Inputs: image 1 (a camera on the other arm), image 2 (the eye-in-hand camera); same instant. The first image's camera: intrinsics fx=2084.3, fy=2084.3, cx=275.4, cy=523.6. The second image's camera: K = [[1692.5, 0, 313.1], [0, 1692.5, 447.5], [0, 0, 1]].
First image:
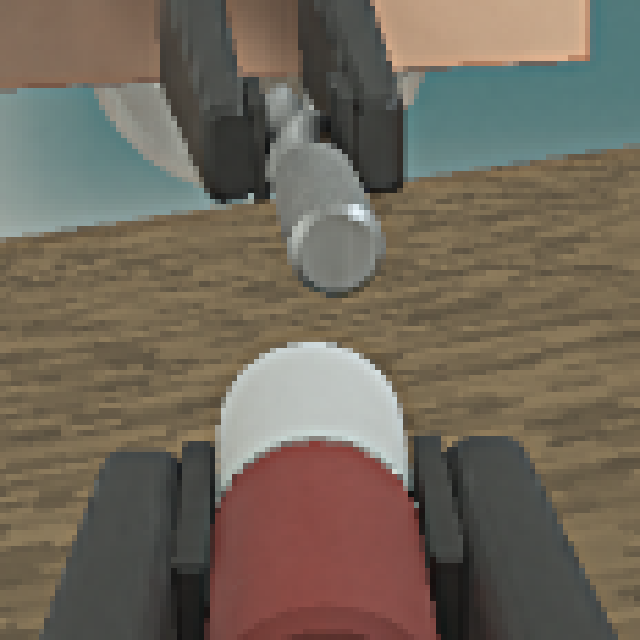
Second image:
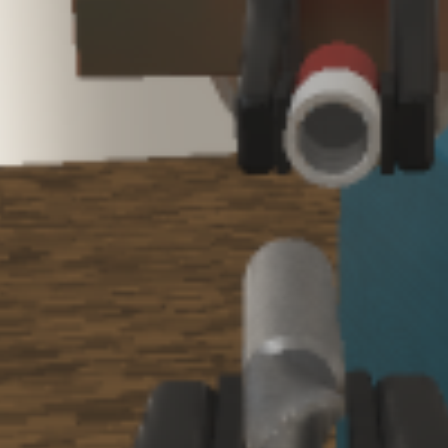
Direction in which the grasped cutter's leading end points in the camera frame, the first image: [0.06, 0.37, -0.93]
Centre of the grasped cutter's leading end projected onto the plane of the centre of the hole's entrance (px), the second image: (306, 165)
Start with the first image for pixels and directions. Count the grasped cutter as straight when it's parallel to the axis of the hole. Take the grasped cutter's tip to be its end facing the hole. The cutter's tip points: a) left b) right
b
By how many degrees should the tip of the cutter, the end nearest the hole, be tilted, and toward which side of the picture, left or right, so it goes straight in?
3° to the left
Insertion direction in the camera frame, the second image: [0.03, -0.38, 0.93]
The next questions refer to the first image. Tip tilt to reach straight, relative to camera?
2° away from the camera.
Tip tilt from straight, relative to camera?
2° toward the camera.
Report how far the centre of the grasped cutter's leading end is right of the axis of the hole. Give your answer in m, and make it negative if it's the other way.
0.004
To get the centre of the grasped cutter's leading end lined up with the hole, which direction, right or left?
Left
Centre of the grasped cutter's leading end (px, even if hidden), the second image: (289, 278)
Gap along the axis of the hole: 0.063 m
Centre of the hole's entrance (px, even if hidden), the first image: (310, 429)
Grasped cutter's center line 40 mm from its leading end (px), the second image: (295, 404)
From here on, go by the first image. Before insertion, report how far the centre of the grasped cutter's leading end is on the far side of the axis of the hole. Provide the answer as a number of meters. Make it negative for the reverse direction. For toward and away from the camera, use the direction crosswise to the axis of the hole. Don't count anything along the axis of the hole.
0.004
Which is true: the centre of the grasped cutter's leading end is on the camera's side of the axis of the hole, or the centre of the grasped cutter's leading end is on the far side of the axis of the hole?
Far side
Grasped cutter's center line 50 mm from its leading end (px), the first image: (305, 160)
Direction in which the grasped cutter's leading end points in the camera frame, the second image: [-0.03, -0.41, 0.91]
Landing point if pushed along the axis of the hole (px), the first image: (361, 471)
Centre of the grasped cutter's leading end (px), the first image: (338, 253)
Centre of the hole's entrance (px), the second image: (332, 139)
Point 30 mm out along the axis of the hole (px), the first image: (304, 315)
